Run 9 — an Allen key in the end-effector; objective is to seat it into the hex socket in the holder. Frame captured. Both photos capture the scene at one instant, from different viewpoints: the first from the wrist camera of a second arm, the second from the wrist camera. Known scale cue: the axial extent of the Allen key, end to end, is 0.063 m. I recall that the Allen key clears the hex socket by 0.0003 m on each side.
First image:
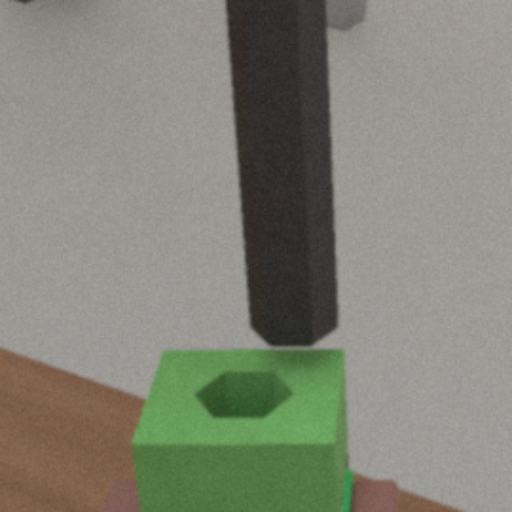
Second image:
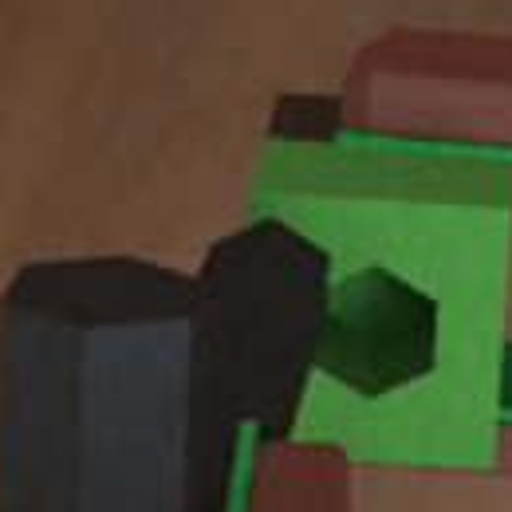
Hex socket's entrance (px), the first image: [244, 394]
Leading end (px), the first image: [294, 331]
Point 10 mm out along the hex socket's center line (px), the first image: [235, 299]
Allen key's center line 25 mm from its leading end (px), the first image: [280, 77]
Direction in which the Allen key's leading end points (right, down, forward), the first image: [0.00, 0.88, 0.47]
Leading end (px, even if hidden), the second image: [270, 278]
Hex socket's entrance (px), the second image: [373, 332]
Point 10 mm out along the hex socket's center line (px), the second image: [364, 391]
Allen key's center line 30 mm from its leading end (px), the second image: [197, 473]
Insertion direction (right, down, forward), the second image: [-0.01, -0.32, 0.95]
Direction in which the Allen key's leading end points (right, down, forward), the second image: [0.03, -0.32, 0.95]
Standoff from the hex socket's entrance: 3 mm
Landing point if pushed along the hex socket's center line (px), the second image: [274, 262]
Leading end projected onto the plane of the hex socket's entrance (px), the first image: [296, 358]
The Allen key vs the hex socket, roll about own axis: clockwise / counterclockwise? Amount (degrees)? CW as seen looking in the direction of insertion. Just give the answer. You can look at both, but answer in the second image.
0 degrees
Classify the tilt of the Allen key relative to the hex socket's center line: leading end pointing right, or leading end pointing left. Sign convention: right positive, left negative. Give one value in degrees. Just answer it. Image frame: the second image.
2
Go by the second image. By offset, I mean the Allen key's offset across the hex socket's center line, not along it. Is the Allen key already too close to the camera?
Yes
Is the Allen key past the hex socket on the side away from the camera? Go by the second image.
No
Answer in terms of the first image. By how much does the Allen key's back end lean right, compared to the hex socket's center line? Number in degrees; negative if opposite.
0
